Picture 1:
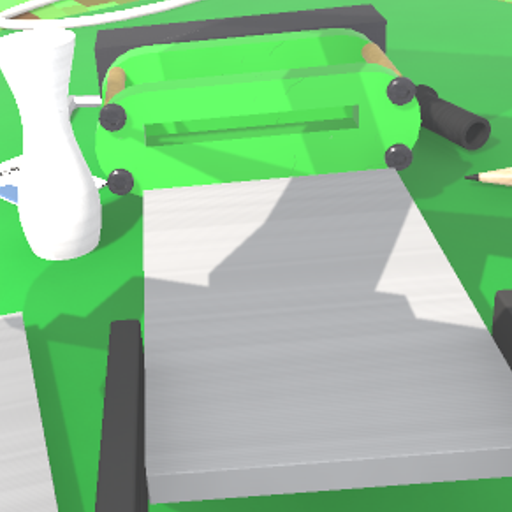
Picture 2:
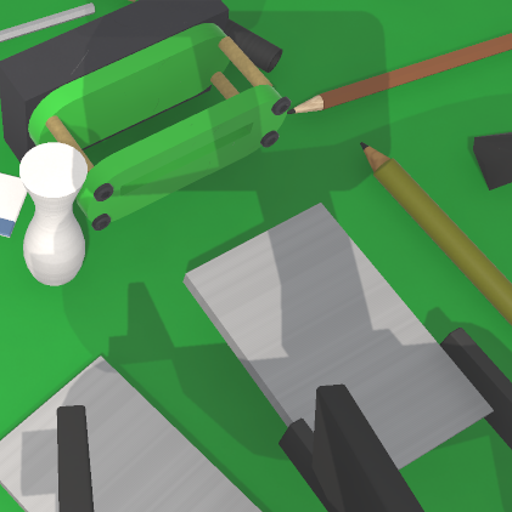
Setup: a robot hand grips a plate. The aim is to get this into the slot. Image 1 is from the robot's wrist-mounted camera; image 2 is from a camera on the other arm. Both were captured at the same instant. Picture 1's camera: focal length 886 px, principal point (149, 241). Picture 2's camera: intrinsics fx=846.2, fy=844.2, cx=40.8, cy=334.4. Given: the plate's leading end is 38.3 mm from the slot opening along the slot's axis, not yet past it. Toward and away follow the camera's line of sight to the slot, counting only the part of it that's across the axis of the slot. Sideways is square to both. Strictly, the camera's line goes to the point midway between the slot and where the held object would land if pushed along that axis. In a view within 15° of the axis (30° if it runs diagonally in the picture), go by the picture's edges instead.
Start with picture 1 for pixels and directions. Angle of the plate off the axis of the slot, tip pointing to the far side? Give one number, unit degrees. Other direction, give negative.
-2.1

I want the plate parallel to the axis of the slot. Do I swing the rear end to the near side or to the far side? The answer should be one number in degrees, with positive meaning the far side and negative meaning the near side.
-2.1

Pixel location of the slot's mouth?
(251, 126)

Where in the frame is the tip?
(268, 190)

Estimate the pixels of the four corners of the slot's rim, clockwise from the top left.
(143, 124), (358, 104), (358, 128), (145, 147)

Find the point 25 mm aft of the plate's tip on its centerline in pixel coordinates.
(284, 250)

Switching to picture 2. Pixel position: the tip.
(252, 241)

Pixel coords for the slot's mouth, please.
(187, 159)

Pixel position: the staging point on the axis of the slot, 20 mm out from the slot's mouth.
(220, 200)

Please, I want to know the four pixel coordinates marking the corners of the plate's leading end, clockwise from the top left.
(185, 273), (320, 202), (315, 211), (182, 281)

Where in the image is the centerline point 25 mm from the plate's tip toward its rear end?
(298, 301)

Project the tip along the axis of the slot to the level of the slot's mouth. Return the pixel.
(186, 159)

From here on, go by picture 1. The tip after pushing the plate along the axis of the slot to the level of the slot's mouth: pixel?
(250, 126)
